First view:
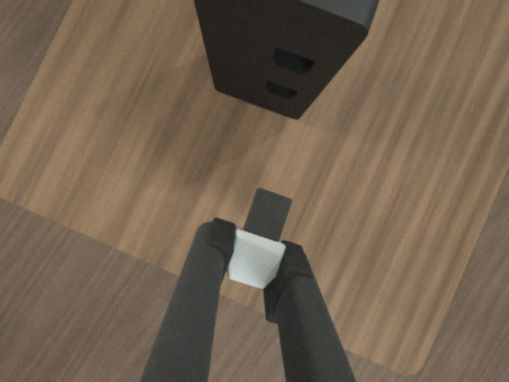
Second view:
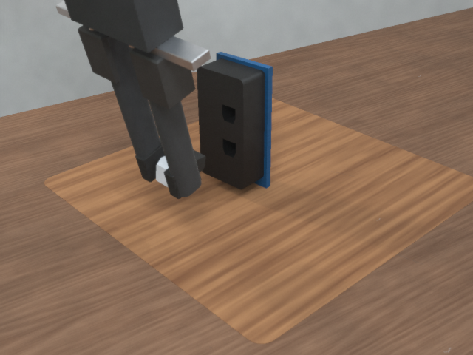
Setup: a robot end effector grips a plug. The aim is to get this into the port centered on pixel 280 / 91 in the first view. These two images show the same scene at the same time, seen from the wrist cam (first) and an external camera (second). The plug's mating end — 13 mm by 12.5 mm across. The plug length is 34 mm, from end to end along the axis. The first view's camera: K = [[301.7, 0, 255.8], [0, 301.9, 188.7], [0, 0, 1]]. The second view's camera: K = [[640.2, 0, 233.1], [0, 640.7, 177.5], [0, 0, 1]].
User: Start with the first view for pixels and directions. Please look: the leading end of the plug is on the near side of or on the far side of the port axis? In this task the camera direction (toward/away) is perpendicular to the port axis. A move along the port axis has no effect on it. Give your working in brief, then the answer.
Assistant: The first view: tip at (272, 193), port at (280, 91)
The second view: tip at (198, 160), port at (229, 148)
Let g be the gap along the axis, d the offset away from the first view's camera, and s the offset to the right in the first view
s ≈ 10.7 mm
In the first view it looks 36.3 mm out along the axis: 0.94 g + 0.34 d - 0.01 s = 36.3
In the second view it looks -2.4 mm across the axis (down is positive): 0.83 d + 0.55 s = -2.4
Solving: g = 42.3 mm, d = -10.0 mm
Answer: near side
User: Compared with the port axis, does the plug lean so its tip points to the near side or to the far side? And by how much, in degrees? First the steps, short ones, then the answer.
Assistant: If it were straight, the plug would be seen about 88° from end-on
It's seen about 85° from end-on
Its rear end leans 88 - 85 = 3° to the near side, so its tip points to the far side
Answer: far side, 3°
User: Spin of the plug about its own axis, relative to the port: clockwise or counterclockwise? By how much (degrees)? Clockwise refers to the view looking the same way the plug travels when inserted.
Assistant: clockwise, 5°
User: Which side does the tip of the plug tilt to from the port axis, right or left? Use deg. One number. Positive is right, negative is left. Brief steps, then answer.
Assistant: Tip at (272, 193)
30 mm back along its center line: (247, 268)
If it were straight, that would be at (247, 267)
The difference has a component of 0.4 px right
At about 2.63 px/mm, that's 0.4 / 2.63 = 0.2 mm
Its rear end leans asin(0.2 / 30) = 0° that way
Answer: 0
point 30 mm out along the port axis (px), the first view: (257, 158)
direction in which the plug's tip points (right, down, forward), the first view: [0.32, -0.94, 0.08]
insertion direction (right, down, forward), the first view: [0.33, -0.94, 0.03]
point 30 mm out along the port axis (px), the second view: (201, 162)
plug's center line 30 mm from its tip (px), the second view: (167, 174)
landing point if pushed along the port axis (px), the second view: (238, 139)
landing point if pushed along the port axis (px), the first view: (308, 91)
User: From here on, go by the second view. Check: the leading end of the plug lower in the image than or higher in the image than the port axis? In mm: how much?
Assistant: higher, 2.5 mm
